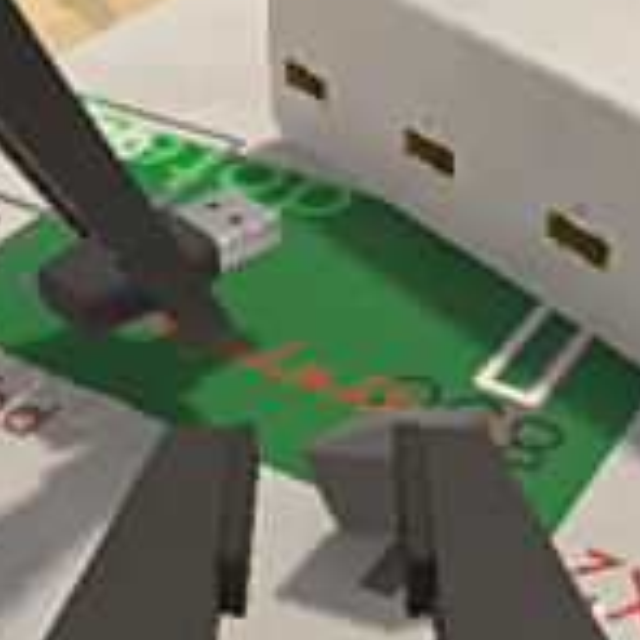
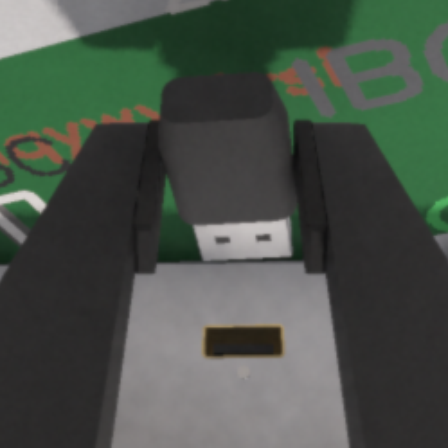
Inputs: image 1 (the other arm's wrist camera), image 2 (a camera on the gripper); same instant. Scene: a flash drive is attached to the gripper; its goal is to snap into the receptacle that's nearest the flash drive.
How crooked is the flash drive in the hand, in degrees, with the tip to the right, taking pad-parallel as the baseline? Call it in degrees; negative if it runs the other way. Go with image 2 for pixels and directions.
+6

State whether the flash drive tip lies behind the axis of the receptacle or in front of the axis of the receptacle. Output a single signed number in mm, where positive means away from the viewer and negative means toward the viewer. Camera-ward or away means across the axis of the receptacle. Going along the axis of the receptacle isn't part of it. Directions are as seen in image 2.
-0.2

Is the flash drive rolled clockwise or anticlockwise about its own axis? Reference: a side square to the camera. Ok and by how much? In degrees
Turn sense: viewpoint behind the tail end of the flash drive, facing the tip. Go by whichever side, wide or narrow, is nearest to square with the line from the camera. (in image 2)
Clockwise, 10°

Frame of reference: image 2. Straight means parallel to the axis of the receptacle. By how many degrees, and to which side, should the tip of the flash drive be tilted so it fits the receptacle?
5° to the left

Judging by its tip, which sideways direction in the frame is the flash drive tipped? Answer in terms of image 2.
Right
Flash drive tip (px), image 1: (255, 212)
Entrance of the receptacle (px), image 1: (428, 152)
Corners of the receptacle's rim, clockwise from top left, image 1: (404, 124), (455, 153), (454, 180), (403, 150)
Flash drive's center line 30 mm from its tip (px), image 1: (84, 290)
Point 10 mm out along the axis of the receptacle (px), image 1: (379, 170)
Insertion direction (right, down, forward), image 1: [0.80, -0.35, 0.48]
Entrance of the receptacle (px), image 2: (243, 341)
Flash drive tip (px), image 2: (247, 244)
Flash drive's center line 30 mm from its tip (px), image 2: (220, 117)
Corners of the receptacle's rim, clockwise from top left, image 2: (204, 327), (281, 326), (282, 355), (204, 356)
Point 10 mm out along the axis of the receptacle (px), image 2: (242, 314)
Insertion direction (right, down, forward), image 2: [0.02, 0.62, 0.78]
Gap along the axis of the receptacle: 32.4 mm
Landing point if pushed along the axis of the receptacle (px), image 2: (249, 342)
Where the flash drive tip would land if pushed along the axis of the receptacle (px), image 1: (425, 149)

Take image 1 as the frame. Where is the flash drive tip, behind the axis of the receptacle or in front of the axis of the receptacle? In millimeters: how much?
Behind, 0.7 mm

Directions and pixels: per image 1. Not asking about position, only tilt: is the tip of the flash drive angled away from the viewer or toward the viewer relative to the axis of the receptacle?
Away

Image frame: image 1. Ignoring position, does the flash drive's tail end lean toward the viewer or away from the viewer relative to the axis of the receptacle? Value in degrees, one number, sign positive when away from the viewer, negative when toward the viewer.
-4

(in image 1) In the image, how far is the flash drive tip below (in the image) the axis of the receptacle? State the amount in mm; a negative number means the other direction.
-0.7

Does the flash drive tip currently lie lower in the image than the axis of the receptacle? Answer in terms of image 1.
No
